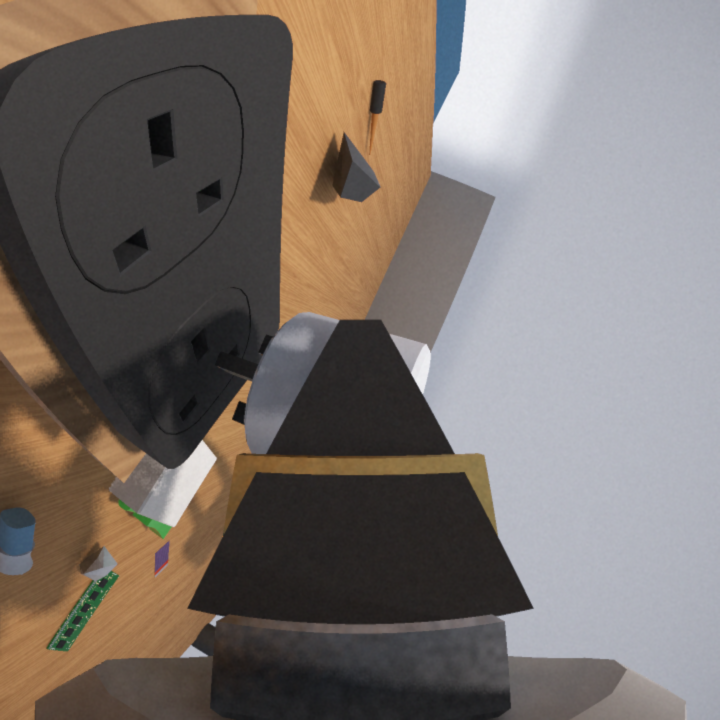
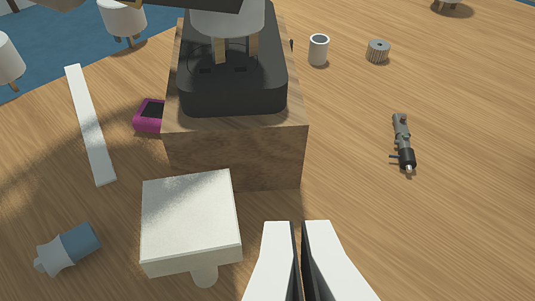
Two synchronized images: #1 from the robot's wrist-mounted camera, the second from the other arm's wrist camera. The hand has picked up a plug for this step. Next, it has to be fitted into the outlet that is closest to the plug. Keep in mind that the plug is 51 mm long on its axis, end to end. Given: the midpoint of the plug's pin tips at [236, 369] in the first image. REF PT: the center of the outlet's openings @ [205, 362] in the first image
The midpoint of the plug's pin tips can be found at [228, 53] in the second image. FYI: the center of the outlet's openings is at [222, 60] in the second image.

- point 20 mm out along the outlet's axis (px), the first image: [264, 394]
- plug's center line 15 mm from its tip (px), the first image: [280, 385]
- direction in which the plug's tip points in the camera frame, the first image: [-0.93, -0.28, 0.25]
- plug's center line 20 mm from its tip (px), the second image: [227, 20]
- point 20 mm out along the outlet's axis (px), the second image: [219, 31]
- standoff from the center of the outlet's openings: 7.3 mm
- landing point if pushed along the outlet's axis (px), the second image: [229, 63]
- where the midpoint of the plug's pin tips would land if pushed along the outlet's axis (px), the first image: [216, 358]
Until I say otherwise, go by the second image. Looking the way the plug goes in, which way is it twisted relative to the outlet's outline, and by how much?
Counterclockwise, 26°
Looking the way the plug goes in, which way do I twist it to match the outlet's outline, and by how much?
Clockwise, 26°
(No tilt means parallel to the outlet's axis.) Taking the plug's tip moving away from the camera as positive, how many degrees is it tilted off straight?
-10°
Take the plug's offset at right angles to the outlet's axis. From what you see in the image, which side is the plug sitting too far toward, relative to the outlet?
The right
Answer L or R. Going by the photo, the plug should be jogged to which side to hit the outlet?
L
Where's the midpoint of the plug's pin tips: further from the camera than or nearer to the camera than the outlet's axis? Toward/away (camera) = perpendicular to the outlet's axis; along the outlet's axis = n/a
nearer
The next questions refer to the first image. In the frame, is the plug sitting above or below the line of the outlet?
Above
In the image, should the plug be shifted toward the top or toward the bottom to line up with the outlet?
Toward the bottom
